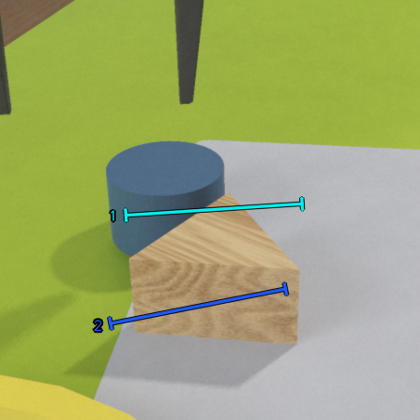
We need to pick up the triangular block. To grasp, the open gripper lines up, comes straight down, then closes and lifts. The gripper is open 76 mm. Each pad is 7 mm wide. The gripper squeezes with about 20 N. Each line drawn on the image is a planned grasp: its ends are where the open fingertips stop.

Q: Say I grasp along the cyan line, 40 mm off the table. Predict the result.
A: The fingers miss it, and close on air.
